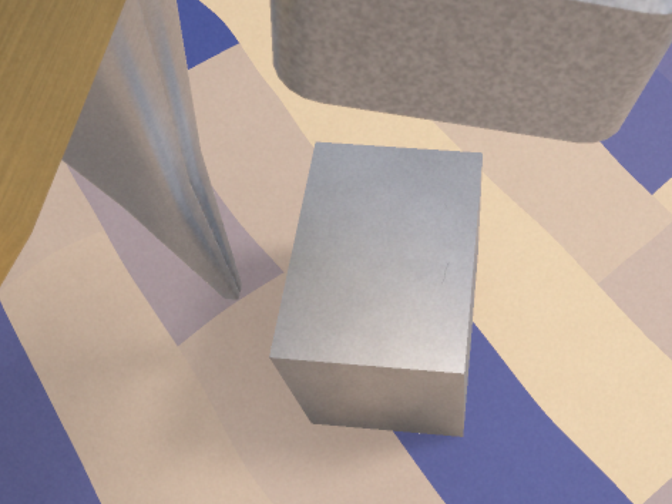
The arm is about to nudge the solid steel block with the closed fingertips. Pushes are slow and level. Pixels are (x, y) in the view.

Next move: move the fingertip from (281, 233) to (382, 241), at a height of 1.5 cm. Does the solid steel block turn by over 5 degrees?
Yes

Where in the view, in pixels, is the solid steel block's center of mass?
(392, 295)
